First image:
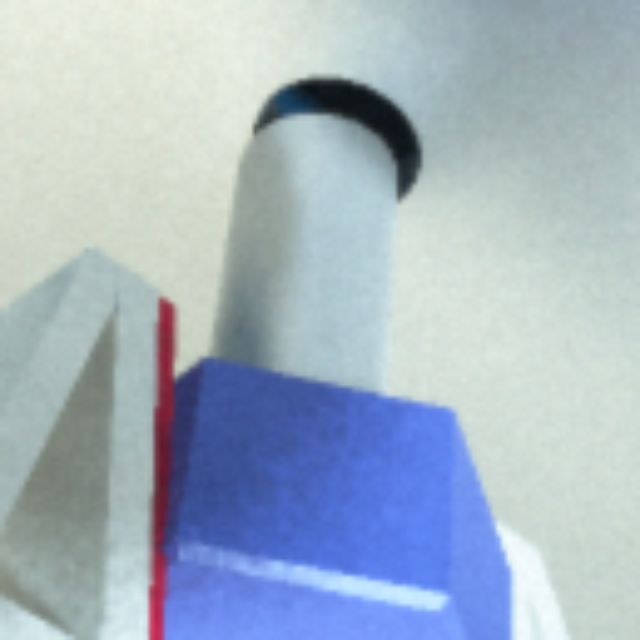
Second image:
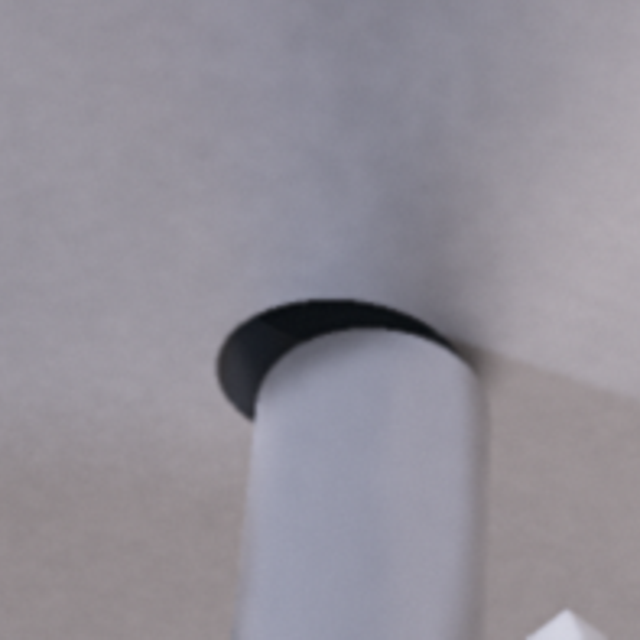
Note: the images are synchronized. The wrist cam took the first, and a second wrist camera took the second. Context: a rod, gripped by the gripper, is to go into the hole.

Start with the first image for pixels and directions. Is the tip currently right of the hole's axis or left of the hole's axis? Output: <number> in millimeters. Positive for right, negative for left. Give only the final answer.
-0.4

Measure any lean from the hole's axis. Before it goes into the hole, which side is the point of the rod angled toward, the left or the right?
It's angled toward the left.

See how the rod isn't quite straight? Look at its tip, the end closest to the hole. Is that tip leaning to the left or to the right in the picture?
Left

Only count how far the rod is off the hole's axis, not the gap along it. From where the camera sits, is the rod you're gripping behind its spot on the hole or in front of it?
Behind
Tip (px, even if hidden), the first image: (318, 173)
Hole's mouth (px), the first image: (336, 148)
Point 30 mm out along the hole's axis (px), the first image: (183, 545)
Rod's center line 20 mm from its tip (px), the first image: (290, 434)
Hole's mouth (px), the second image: (340, 376)
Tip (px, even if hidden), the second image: (374, 407)
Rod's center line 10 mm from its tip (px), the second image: (359, 618)
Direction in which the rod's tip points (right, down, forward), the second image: [0.06, -0.57, 0.82]
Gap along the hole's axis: 0.8 mm
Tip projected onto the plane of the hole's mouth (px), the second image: (375, 390)
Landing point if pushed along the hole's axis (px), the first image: (321, 164)
